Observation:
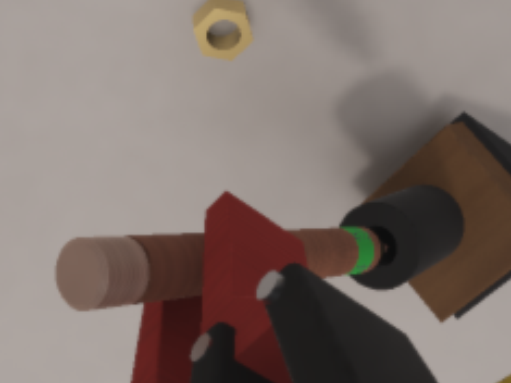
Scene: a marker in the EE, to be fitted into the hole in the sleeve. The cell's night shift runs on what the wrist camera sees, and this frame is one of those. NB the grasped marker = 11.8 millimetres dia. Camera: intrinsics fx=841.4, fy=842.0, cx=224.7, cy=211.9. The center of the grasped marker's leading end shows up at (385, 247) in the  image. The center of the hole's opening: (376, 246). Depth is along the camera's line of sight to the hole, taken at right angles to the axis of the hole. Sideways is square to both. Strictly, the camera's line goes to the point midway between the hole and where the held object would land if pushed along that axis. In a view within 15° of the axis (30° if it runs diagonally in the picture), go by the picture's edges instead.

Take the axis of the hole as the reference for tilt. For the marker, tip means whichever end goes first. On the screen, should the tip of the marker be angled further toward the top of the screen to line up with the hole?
Yes
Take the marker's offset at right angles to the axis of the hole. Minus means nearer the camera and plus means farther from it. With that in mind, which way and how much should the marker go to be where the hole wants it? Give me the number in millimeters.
+8 mm
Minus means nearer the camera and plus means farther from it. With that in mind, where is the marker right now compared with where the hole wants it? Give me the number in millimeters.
-8 mm
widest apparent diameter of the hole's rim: 43 px
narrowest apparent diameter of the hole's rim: 39 px
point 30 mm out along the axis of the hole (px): (332, 267)
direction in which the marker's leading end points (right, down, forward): [0.57, 0.00, 0.82]
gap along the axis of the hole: 12 mm
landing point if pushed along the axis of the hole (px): (401, 239)
